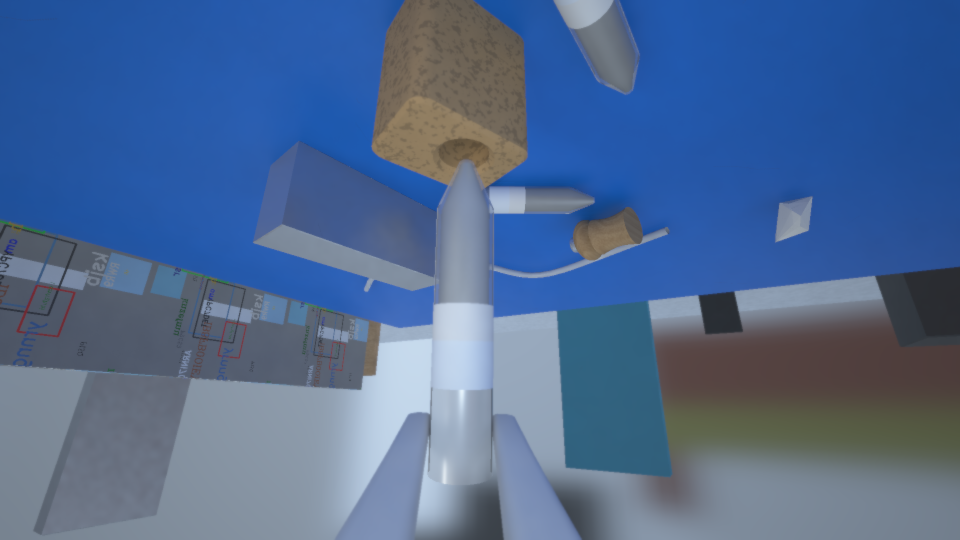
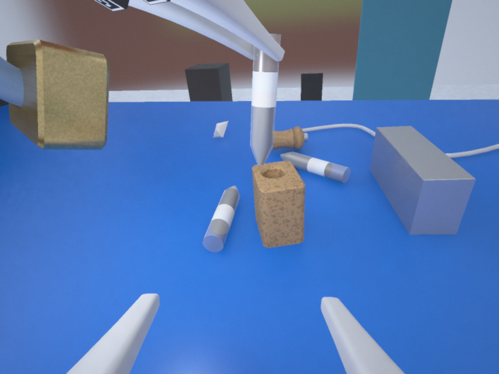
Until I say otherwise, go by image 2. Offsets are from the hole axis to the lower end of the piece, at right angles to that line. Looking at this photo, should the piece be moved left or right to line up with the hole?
It should be moved right.
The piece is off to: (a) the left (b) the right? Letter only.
a
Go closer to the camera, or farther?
Farther.
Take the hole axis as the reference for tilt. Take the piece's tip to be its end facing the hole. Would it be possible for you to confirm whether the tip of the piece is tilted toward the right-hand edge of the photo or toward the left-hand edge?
It is tilted toward the left-hand edge.
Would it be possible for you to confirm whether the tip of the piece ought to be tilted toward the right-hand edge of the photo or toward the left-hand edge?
It ought to be tilted toward the right-hand edge.
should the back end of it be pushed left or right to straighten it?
left
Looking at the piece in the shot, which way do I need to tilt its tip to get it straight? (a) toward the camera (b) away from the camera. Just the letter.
b
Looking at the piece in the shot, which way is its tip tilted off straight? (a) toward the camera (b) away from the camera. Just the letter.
a
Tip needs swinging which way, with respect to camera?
Away from the camera.
